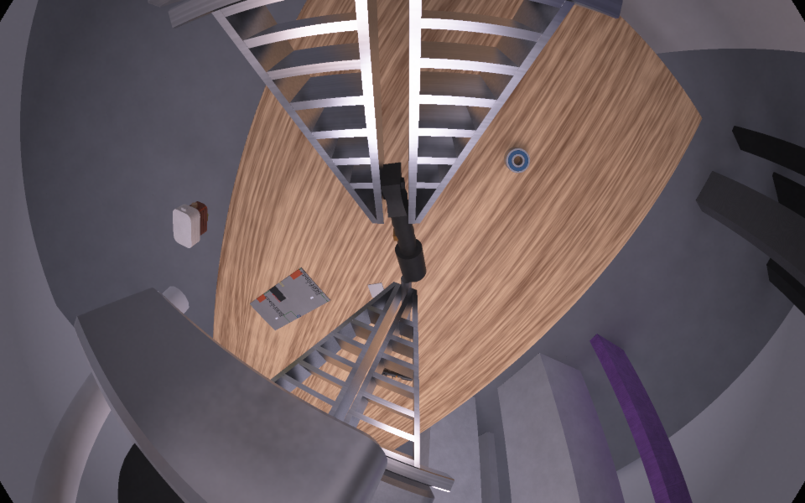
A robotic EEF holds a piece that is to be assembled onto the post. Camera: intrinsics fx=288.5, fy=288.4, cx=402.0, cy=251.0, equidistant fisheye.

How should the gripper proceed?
Swing the piece's tail end 9° right, pivoting on its leading end. Move the piece 3.7 mm left and 1.2 mm closer to the camera. Then slide it straight on.

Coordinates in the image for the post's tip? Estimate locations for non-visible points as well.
(406, 278)

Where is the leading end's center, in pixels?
(414, 271)

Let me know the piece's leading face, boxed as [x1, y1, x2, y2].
[402, 261, 426, 282]

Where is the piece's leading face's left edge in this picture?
(402, 272)

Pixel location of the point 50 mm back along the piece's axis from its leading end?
(395, 195)

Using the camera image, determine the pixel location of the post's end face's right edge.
(411, 278)

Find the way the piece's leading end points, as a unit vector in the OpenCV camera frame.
[0.16, 0.60, 0.79]

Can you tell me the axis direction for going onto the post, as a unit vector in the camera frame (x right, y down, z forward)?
[0.01, 0.60, 0.80]

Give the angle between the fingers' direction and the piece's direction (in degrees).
9°

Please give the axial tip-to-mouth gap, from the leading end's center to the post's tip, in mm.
4.4 mm

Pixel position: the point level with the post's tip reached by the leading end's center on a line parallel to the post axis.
(413, 276)
